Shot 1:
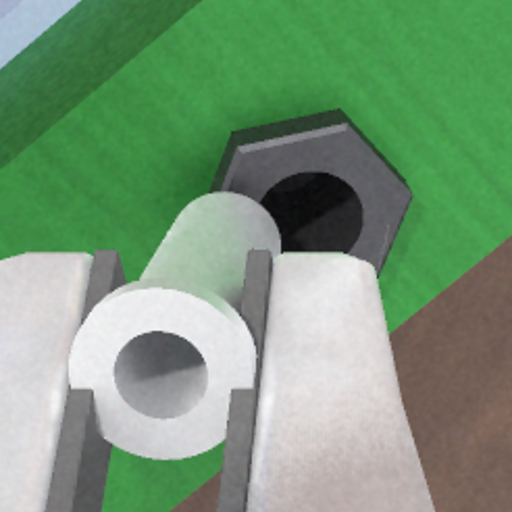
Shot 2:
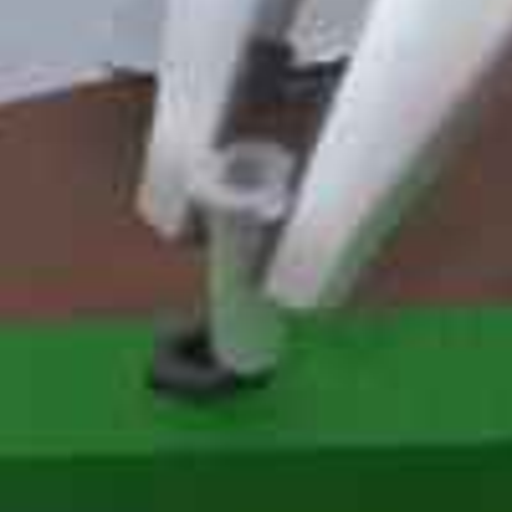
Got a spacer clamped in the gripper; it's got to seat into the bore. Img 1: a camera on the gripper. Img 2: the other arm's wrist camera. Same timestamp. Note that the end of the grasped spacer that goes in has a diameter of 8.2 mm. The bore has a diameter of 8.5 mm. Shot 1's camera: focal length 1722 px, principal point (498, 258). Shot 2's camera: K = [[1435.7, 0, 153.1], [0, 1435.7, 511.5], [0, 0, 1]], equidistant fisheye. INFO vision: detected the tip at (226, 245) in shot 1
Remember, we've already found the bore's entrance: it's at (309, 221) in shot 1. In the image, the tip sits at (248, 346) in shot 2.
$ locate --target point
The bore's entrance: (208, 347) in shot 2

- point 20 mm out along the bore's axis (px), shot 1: (361, 354)
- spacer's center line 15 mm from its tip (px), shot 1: (192, 313)
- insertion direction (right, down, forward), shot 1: [-0.27, -0.46, 0.85]
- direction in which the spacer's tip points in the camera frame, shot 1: [0.00, -0.31, 0.95]
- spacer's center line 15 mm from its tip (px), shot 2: (247, 251)
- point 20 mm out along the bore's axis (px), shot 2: (189, 193)
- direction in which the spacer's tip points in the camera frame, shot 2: [0.06, 0.60, 0.80]
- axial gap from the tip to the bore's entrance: 2.0 mm
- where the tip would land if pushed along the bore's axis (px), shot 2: (250, 362)
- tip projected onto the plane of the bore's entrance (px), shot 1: (222, 232)
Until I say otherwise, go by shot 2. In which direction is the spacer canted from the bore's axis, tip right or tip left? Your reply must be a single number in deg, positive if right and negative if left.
-3.4
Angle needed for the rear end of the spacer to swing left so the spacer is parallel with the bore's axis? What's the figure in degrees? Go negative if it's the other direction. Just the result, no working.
+3.4
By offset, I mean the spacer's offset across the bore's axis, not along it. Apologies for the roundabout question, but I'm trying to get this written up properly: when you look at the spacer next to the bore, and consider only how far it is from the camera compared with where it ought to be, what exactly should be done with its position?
Move it farther from the camera
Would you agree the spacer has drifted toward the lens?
Yes
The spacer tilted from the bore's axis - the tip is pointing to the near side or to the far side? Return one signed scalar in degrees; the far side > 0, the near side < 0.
+18.4
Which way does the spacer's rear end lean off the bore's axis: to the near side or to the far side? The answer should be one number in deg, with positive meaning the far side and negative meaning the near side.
-18.4
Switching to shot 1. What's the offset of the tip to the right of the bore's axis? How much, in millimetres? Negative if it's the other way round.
-6.5
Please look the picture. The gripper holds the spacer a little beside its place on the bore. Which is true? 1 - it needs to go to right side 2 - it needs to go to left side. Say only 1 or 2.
1
